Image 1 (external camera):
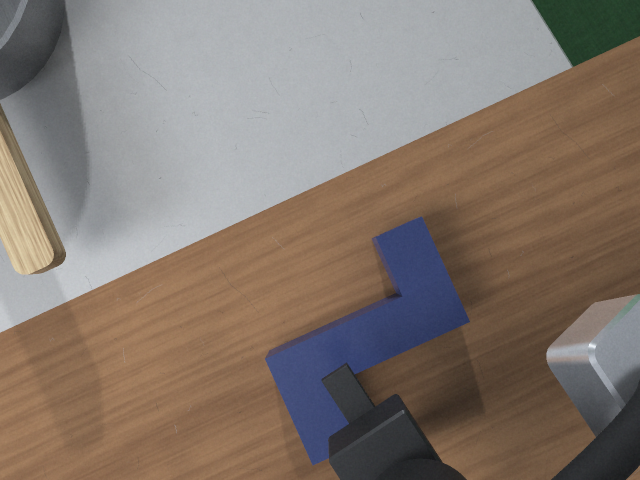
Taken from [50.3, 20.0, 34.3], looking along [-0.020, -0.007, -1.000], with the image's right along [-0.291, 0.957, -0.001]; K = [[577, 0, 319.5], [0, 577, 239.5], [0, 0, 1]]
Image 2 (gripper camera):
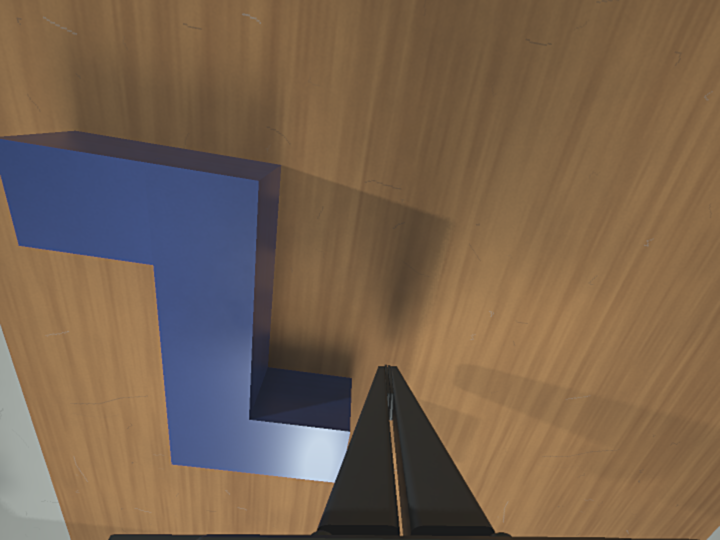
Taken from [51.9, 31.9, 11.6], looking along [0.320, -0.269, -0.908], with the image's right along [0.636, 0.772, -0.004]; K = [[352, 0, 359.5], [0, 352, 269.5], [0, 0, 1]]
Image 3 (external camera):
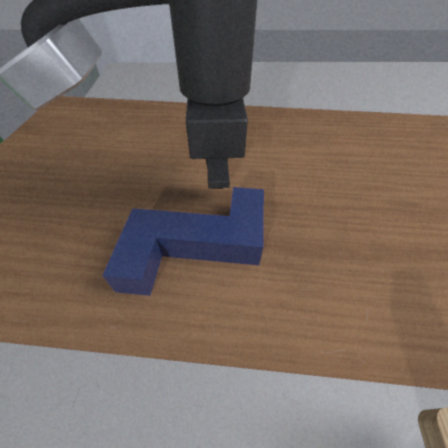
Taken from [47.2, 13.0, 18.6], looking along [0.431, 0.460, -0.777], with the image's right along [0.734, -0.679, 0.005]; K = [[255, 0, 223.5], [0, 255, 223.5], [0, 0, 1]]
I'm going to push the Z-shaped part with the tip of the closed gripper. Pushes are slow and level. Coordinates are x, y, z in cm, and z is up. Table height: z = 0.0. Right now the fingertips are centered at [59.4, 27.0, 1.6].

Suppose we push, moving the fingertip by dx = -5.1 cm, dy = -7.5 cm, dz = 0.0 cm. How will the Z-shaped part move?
It slides, and turns clockwise by about 35° (seen from above).

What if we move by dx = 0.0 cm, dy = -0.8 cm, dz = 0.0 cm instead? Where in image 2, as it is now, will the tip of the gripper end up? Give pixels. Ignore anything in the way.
[369, 388]
